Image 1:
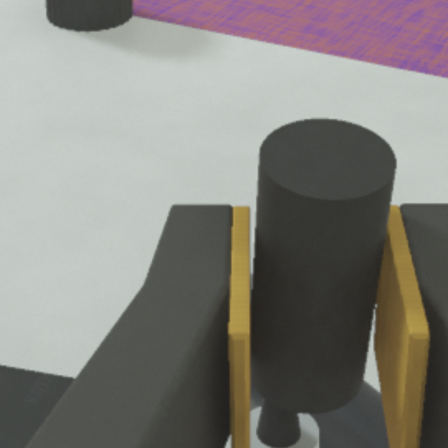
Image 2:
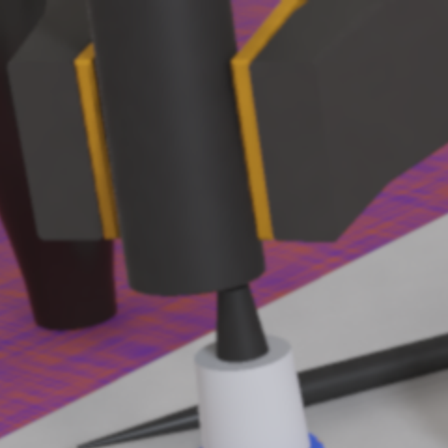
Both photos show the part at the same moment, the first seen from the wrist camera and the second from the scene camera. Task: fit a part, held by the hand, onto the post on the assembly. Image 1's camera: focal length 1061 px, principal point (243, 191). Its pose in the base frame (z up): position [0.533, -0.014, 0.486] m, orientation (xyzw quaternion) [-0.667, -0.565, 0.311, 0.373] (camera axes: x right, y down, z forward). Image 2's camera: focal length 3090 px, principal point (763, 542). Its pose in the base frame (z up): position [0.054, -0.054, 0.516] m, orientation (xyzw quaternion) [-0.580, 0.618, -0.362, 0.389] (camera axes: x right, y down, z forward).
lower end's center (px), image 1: (305, 370)
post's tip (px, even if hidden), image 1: (280, 386)
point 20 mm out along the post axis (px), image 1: (283, 276)
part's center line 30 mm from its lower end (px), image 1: (322, 212)
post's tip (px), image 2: (232, 285)
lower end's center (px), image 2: (197, 278)
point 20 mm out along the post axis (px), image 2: (210, 133)
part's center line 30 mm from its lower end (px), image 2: (164, 40)
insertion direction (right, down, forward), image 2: [0.06, 0.90, 0.44]
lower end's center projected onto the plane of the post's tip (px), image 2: (199, 290)
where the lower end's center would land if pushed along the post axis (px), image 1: (305, 378)
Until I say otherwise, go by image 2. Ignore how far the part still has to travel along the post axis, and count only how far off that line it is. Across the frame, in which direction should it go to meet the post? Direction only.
right
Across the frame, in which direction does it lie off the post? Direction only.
left
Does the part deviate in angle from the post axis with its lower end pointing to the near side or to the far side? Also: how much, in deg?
near side, 6°
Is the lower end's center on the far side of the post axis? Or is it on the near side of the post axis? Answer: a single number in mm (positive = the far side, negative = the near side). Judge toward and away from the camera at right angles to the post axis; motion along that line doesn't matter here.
0
